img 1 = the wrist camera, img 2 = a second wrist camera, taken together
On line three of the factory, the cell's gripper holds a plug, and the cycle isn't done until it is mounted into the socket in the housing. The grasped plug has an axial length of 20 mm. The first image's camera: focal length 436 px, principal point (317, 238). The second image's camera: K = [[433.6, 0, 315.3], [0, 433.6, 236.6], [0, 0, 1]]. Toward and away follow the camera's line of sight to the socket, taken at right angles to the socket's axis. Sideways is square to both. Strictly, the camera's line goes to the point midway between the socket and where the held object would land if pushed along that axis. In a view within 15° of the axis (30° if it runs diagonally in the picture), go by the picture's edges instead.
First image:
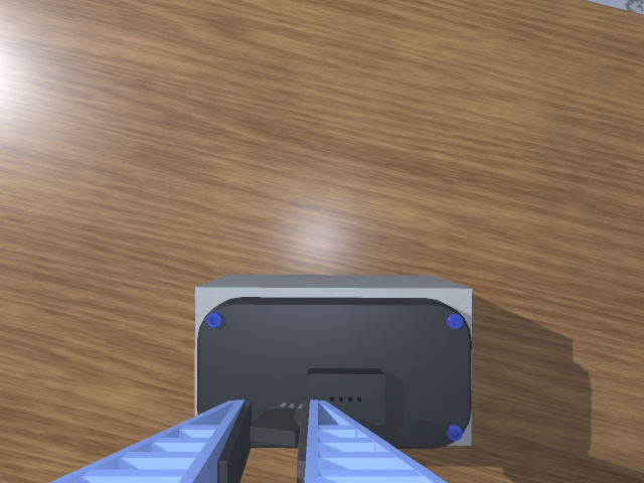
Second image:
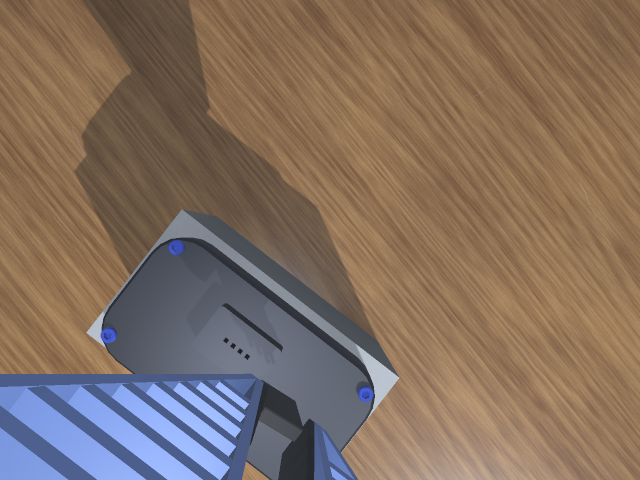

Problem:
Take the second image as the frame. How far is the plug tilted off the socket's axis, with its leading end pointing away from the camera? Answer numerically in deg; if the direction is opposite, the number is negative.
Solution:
-3
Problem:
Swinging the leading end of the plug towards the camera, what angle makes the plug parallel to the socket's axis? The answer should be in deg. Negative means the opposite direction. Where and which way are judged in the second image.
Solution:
-3
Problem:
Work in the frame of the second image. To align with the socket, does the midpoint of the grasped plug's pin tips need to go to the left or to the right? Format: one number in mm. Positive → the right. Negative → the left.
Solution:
-13.2
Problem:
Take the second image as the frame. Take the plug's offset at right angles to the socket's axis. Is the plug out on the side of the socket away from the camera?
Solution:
Yes
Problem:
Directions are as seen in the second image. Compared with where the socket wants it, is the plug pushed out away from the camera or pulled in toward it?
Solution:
Pushed out
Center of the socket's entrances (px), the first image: (346, 399)
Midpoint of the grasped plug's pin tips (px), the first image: (297, 405)
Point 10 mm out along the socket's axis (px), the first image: (348, 413)
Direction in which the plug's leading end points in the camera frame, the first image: [0.25, 0.00, 0.97]
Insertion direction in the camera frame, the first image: [0.00, 0.00, 1.00]
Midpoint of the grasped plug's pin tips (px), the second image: (272, 383)
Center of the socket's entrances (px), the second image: (236, 348)
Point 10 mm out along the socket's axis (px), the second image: (229, 358)
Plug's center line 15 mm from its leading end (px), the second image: (278, 413)
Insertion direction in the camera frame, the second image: [0.00, 0.00, 1.00]
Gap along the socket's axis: 4.7 mm
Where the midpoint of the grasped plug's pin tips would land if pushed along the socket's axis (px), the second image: (273, 377)
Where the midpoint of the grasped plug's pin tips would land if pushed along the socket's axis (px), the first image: (298, 398)
